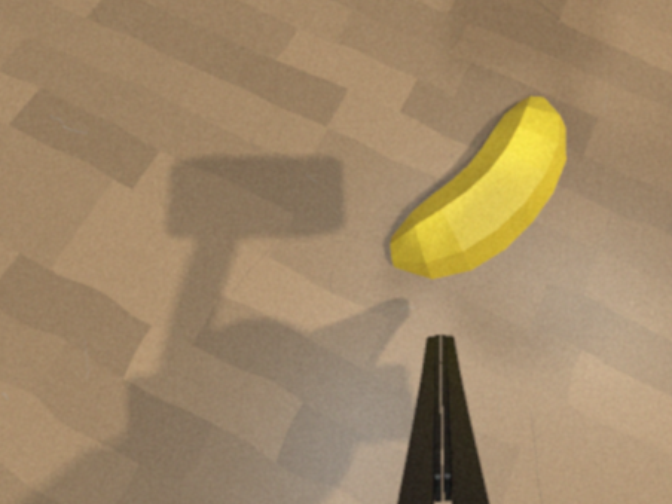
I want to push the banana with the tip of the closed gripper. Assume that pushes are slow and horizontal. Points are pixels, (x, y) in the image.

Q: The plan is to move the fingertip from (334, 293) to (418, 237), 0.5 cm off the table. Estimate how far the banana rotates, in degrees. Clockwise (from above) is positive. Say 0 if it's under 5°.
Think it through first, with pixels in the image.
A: In the image, it goes mostly right.
The center of mass is at (493, 188). Projected to the push's height, it's at (490, 191).
The push's line passes through the center of mass.
Pushing right, through the center of mass, slides it with almost no turn.
Answer: 0
